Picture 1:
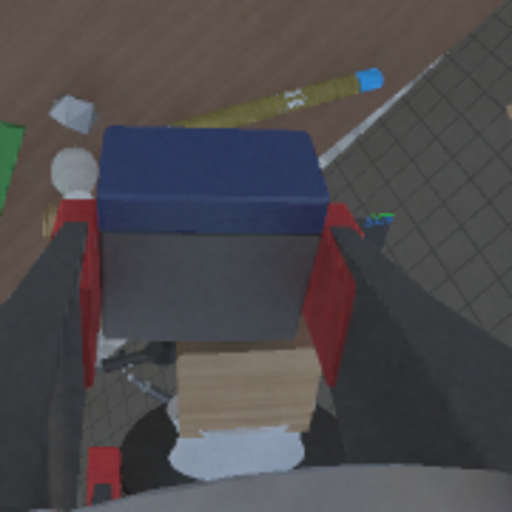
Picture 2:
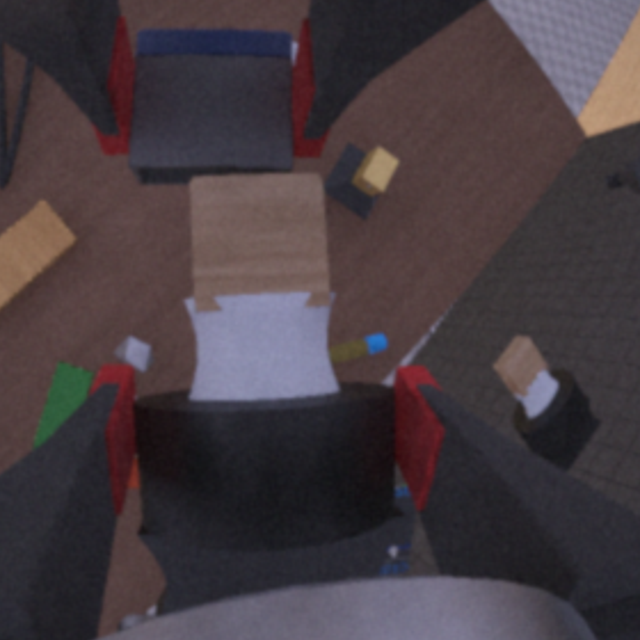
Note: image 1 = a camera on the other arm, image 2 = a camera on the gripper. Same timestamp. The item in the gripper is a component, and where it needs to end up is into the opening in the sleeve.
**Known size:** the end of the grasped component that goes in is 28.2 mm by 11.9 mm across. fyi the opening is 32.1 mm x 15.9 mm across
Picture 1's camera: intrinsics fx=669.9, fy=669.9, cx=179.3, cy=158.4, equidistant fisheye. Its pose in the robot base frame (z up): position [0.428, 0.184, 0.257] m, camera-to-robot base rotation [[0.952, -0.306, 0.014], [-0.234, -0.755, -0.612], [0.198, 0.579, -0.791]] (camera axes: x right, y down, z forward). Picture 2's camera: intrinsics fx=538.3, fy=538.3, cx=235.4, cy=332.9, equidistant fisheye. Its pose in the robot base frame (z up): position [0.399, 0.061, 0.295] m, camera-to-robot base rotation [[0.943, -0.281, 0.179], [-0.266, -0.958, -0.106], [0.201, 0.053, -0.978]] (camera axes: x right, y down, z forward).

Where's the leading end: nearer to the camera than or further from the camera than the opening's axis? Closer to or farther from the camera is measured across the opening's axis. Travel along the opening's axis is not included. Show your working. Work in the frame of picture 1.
Picture 1: leading end at [249, 329], opening at [197, 302]
Picture 2: leading end at [254, 181], opening at [210, 177]
Let g be the gap along the axis, d the offset away from picture 1's camera, and s the offset to the right in picture 1
s ≈ 10.6 mm
In picture 1 it looks 4.2 mm out along the axis: 0.67 g - 0.74 d + 0.04 s = 4.2
In picture 2 it looks 0.7 mm out along the axis: 0.97 g + 0.23 d - 0.05 s = 0.7
Solving: g = 2.0 mm, d = -3.3 mm
Answer: nearer

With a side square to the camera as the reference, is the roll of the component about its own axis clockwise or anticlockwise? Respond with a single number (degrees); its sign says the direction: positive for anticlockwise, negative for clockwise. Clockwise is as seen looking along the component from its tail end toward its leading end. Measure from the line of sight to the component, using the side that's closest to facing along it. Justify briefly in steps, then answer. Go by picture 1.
Across its leading end, its midline runs from [179, 332] to [317, 325]
Square to the camera, that would run from [180, 323] to [318, 334]
So it's rolled about 10° clockwise
Answer: -10

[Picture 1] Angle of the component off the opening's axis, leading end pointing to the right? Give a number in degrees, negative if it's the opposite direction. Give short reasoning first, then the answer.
Leading end at [249, 329]
50 mm back along its center line: [237, 461]
If it were straight, that would be at [223, 454]
The difference has a component of 14.1 px to the right
At about 4.04 px/mm, that's 14.1 / 4.04 = 3.5 mm
Its tail end leans asin(3.5 / 50) = 4° that way, so its leading end points to the left
Answer: -4

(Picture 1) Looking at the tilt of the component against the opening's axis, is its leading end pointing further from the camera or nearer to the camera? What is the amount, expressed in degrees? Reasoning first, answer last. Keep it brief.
Leading end at [249, 329]
50 mm back along its center line: [237, 461]
If it were straight, that would be at [223, 454]
The difference has a component of 4.8 px nearer to the camera
At about 3.43 px/mm, that's 4.8 / 3.43 = 1.4 mm
Its tail end leans asin(1.4 / 50) = 2° that way, so its leading end points further from the camera
Answer: further, 2°

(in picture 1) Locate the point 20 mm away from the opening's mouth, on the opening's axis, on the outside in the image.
[191, 363]

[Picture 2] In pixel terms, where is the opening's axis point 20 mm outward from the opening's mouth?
[209, 262]

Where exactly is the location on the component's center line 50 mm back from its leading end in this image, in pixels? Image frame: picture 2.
[265, 407]

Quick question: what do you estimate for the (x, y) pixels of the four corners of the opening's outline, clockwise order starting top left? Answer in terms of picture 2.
[137, 168], [284, 170], [276, 186], [146, 184]

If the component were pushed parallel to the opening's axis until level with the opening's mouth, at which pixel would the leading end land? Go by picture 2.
[254, 172]

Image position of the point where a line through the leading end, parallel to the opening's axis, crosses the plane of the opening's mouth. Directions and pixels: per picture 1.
[250, 322]

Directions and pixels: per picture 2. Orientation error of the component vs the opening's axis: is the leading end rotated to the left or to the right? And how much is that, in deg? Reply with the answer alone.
left, 4°

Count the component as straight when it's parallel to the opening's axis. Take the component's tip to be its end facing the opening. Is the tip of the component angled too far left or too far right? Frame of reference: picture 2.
Too far left
